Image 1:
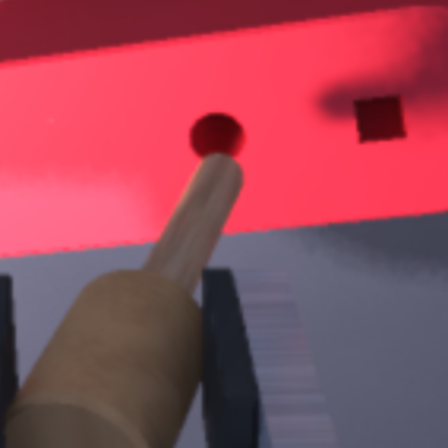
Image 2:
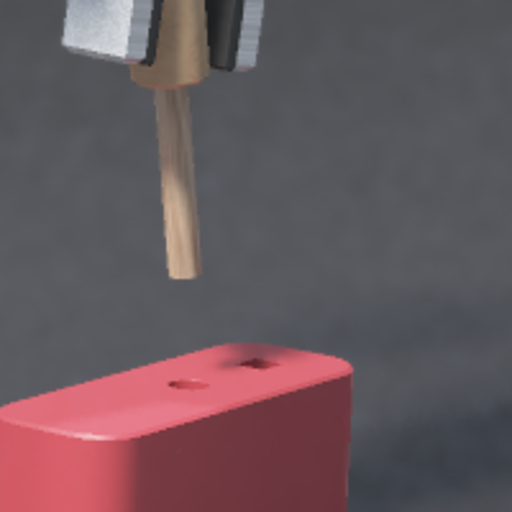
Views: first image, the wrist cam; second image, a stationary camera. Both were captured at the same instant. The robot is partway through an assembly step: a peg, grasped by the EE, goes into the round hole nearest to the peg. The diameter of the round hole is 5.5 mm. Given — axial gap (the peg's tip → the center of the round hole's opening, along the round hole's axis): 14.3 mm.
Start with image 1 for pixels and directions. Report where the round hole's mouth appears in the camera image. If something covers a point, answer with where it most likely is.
(217, 138)

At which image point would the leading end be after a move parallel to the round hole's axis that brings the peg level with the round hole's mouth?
(228, 116)

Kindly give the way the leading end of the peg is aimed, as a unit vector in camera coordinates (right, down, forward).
[0.30, -0.37, 0.88]

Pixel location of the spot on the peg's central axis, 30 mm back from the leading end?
(129, 355)

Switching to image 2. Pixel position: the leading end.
(185, 273)

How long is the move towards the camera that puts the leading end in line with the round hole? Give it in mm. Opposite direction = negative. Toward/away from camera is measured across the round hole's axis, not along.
+2

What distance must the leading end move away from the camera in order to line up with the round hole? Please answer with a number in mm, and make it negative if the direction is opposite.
-2

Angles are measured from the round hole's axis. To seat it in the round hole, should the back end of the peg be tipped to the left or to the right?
right

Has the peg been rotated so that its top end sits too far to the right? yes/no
no

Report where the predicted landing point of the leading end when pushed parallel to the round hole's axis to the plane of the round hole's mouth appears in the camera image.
(181, 379)

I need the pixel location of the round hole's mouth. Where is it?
(188, 384)

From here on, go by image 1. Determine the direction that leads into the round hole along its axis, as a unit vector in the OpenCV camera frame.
[0.15, -0.38, 0.91]

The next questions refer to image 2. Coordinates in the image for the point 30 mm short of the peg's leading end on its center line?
(168, 53)

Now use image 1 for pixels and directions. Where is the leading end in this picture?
(220, 176)

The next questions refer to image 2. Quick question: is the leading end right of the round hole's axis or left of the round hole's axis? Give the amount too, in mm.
left, 1 mm

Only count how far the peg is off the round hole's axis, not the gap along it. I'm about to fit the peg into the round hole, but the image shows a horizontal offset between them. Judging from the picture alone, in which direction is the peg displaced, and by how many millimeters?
Left, 1 mm.

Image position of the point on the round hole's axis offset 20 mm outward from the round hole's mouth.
(194, 235)

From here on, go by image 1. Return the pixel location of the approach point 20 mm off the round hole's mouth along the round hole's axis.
(205, 229)

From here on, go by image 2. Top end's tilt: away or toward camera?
toward

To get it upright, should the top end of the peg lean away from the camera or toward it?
away

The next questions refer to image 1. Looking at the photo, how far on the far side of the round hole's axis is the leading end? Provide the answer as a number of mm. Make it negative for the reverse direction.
-2

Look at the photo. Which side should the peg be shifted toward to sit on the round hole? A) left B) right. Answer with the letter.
A

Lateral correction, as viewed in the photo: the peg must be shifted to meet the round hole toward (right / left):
Left
